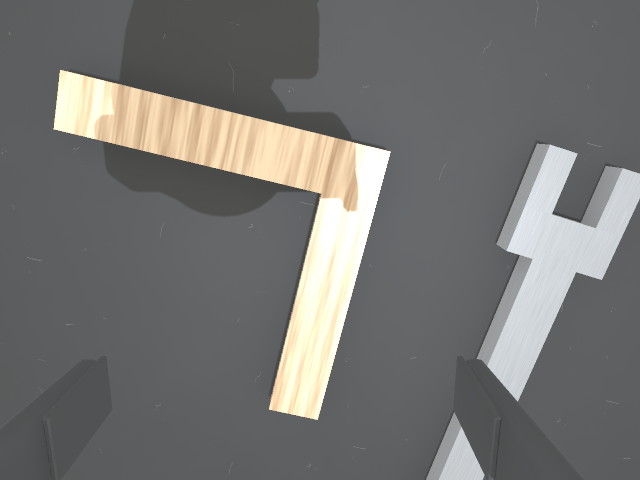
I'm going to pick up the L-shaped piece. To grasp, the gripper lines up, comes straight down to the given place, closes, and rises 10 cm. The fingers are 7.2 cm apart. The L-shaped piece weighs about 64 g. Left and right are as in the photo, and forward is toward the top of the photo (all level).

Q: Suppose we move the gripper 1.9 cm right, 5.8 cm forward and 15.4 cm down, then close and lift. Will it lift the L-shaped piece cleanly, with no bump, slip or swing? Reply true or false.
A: false

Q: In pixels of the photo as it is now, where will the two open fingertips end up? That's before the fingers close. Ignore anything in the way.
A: (268, 114) and (414, 114)

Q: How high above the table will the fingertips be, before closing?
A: 0.7 cm

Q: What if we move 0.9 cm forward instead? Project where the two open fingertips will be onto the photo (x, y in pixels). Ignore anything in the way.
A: (105, 340) and (457, 340)

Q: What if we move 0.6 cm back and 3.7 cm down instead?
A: (166, 332) and (417, 332)

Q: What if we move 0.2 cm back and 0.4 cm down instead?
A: (118, 383) and (449, 383)

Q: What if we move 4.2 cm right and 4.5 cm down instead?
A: (314, 304) and (553, 304)
